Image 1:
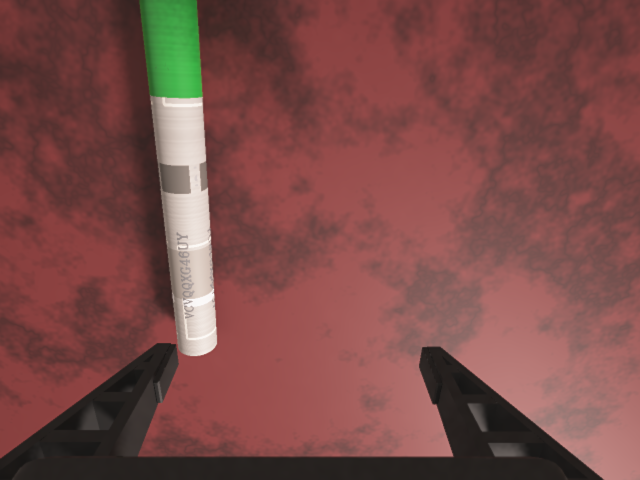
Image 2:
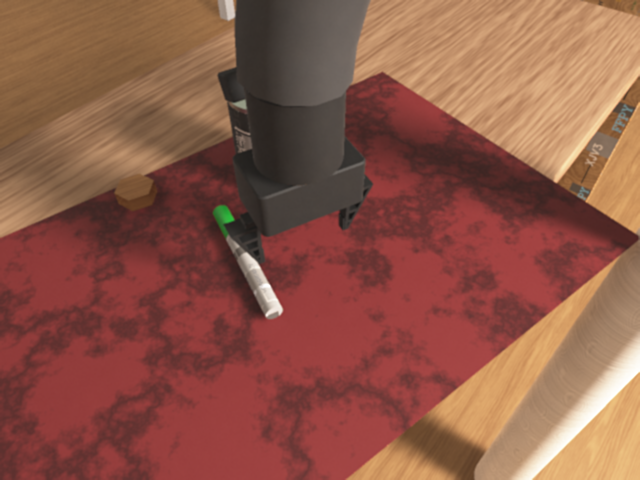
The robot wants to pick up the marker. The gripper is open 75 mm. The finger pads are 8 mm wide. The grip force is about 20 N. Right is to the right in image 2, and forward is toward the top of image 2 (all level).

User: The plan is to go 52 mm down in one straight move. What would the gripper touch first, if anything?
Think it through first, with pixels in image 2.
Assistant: Path of the gripper's tip: [303, 242] to [304, 278]
Height above the table: 49 mm to -3 mm
After 34 mm, a finger hits the marker at [259, 281].
Answer: The marker
